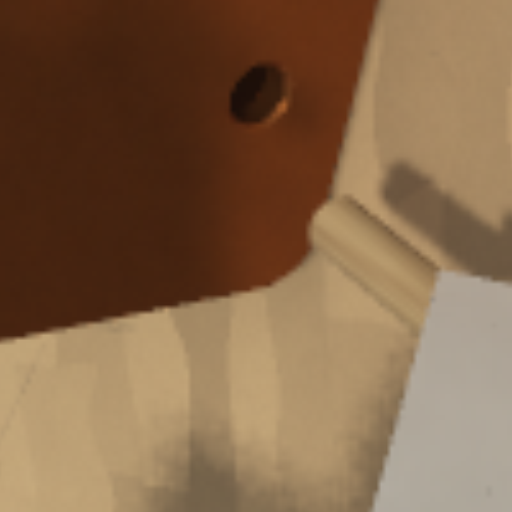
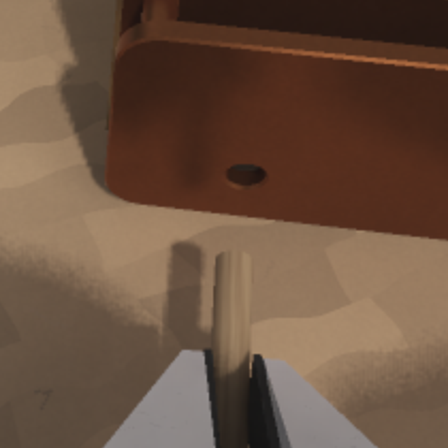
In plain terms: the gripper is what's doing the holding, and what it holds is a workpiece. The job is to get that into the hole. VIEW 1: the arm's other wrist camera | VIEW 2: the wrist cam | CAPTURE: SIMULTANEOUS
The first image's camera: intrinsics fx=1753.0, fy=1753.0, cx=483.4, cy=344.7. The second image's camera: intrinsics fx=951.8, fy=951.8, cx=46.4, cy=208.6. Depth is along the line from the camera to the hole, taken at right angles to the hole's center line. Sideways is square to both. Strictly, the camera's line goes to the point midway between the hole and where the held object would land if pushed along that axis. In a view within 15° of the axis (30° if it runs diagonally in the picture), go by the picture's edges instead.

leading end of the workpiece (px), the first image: [334, 223]
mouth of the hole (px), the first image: [261, 96]
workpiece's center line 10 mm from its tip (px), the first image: [408, 285]
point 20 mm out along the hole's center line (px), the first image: [400, 205]
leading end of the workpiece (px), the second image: [234, 260]
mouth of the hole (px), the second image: [245, 177]
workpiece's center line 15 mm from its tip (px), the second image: [230, 356]
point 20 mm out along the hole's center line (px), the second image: [241, 290]
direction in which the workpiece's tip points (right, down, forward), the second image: [0.14, -0.83, 0.54]
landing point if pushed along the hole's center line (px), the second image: [238, 156]
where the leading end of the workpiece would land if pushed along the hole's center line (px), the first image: [209, 122]
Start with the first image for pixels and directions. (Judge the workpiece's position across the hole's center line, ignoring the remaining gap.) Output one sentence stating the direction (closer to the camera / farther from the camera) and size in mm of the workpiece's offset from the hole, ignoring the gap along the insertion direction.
The workpiece is 3.2 mm closer to the camera.
